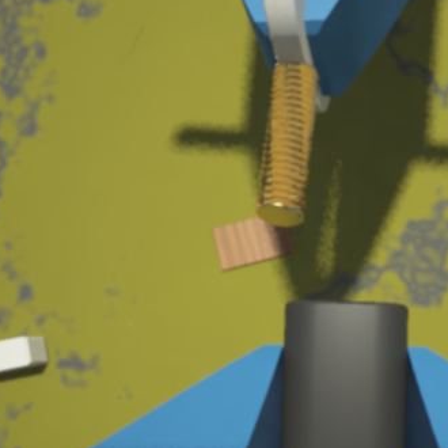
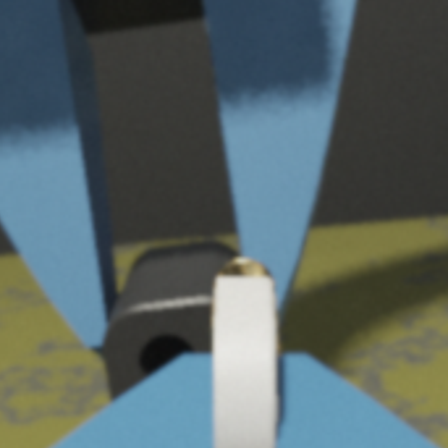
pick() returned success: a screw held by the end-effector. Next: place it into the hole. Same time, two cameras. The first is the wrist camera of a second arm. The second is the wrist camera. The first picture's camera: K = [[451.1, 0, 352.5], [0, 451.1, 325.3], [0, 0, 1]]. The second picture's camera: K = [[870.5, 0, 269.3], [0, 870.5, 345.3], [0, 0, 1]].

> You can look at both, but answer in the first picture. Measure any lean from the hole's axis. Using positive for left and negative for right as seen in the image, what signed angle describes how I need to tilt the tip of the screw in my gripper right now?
-4°
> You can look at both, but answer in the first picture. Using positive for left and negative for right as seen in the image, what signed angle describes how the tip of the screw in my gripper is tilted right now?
4°
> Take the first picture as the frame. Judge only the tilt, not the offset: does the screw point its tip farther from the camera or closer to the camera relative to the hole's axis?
closer
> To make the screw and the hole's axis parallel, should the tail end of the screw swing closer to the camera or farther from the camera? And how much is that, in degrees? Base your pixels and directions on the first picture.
9° closer
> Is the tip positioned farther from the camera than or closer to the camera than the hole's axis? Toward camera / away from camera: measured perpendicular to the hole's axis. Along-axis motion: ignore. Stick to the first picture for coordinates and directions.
closer
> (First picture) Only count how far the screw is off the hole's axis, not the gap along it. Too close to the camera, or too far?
Too close.
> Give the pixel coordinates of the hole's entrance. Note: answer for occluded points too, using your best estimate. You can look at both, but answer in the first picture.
(356, 305)
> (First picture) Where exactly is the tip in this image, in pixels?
(279, 217)
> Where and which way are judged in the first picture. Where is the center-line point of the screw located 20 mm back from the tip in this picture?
(292, 108)
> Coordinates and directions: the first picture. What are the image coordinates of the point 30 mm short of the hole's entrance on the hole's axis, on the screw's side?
(361, 150)
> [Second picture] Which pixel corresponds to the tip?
(245, 284)
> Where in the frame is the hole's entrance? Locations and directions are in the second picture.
(167, 361)
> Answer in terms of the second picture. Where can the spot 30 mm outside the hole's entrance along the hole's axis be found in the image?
(154, 445)
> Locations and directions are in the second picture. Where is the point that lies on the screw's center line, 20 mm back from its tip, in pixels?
(245, 358)
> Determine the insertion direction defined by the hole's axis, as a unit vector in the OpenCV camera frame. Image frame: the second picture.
[-0.06, -0.32, 0.95]
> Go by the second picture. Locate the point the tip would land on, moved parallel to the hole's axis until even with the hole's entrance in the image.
(242, 262)
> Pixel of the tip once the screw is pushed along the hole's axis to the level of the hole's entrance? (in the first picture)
(276, 296)
